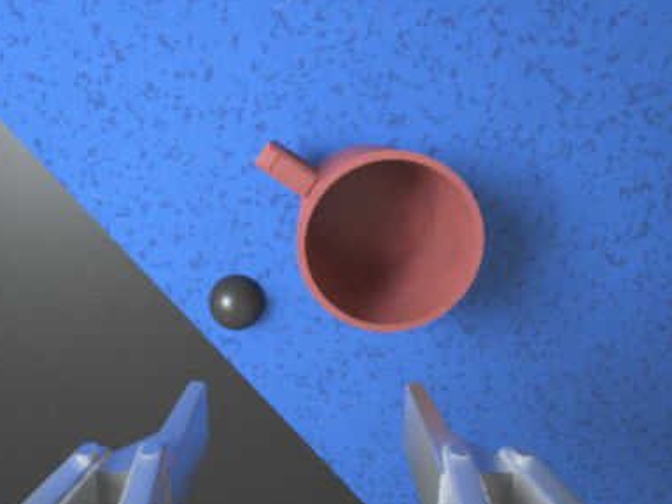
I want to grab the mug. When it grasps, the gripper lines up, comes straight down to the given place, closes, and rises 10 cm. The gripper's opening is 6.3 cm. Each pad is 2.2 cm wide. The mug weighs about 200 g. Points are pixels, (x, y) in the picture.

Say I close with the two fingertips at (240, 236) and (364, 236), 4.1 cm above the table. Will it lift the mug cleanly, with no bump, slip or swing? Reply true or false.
true
